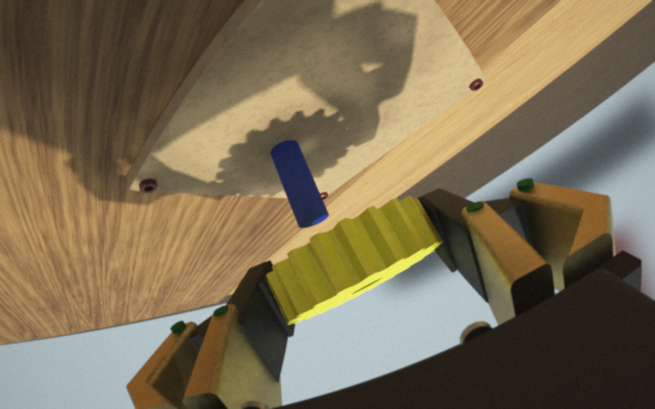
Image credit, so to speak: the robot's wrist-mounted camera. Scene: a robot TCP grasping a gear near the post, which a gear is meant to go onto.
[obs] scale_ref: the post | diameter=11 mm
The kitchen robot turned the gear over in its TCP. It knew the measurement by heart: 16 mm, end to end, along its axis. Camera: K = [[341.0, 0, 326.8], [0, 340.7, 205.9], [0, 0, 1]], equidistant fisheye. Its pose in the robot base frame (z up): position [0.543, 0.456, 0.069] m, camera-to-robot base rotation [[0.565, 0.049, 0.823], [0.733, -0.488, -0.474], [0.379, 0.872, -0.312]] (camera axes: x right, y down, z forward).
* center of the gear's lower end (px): (344,243)
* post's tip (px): (313,220)
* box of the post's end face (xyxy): [298, 212, 329, 228]
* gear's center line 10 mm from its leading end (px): (358,270)
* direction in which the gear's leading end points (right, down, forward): [-0.45, -0.84, 0.32]

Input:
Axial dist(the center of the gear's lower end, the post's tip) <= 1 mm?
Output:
no
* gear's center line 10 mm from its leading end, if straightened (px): (356,271)
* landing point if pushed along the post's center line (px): (331,214)

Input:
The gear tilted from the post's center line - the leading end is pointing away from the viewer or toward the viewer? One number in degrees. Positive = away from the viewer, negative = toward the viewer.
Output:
+1

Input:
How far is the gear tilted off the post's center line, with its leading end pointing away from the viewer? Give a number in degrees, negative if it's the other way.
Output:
+1

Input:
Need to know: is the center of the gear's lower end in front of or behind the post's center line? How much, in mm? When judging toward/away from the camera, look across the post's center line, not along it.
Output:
0.7 mm behind

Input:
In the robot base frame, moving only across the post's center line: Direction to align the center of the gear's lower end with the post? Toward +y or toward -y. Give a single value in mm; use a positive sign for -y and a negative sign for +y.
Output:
+5.0

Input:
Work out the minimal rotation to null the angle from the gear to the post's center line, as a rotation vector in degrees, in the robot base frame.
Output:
[4, -2, 0]

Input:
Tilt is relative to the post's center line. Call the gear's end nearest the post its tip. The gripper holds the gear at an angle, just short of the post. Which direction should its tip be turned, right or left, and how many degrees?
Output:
Right, 4 degrees

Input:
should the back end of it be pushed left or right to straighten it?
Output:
left

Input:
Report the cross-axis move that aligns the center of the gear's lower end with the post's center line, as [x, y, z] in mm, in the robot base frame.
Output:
[-3.9, -5.0, 0.0]

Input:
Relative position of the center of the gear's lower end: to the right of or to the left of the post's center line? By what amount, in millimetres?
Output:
6.3 mm right

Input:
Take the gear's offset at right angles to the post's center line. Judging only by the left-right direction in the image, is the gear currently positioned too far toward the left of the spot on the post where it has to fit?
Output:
No

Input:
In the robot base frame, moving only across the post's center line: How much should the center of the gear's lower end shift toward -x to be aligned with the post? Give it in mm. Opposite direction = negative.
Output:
+3.9
